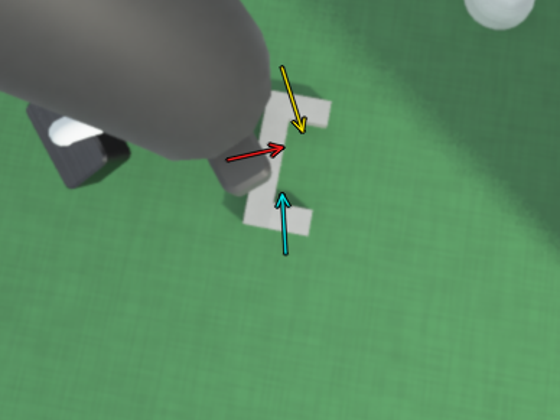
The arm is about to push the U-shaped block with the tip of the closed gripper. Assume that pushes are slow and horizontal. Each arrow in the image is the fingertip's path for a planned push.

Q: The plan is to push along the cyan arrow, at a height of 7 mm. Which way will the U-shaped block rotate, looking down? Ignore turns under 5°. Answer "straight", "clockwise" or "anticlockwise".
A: straight
